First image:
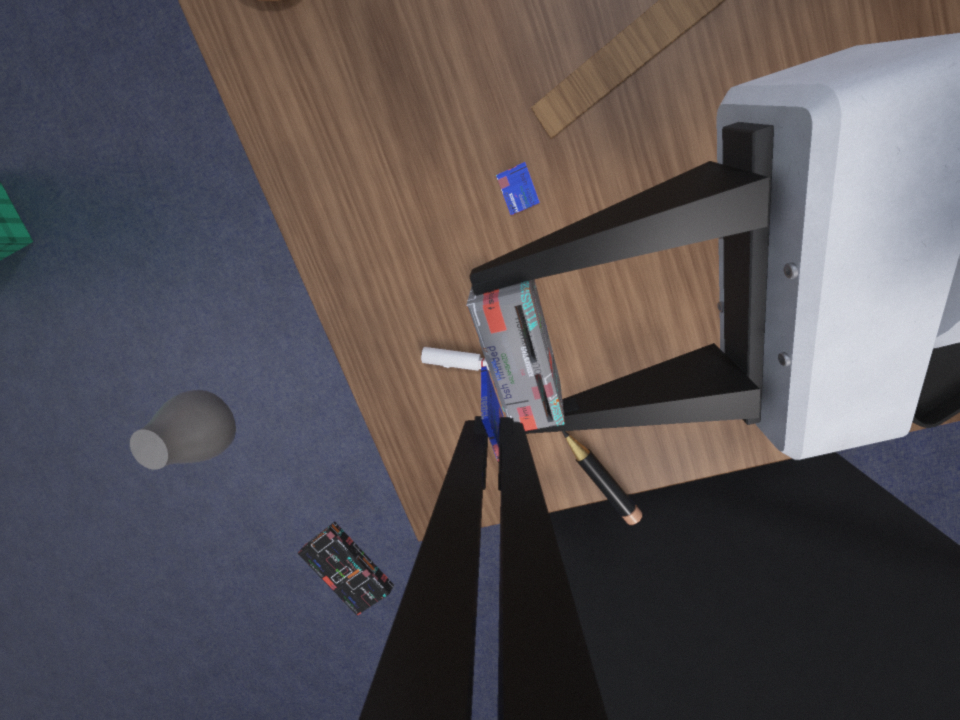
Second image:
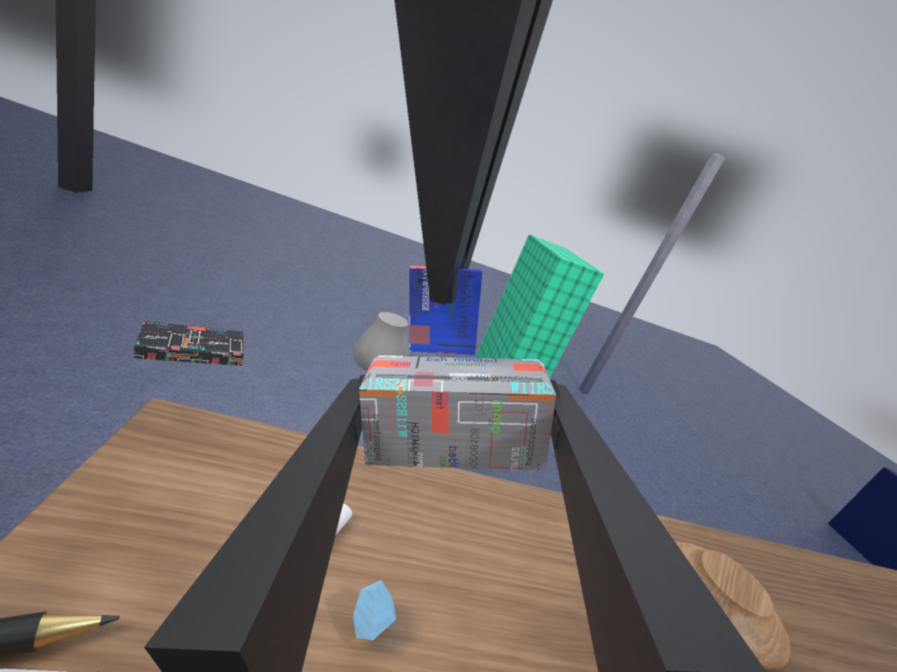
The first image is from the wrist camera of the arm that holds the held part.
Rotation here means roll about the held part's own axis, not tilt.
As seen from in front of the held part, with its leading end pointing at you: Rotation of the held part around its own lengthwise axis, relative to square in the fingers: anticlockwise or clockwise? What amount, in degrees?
17 deg clockwise
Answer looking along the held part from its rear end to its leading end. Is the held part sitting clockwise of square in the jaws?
no
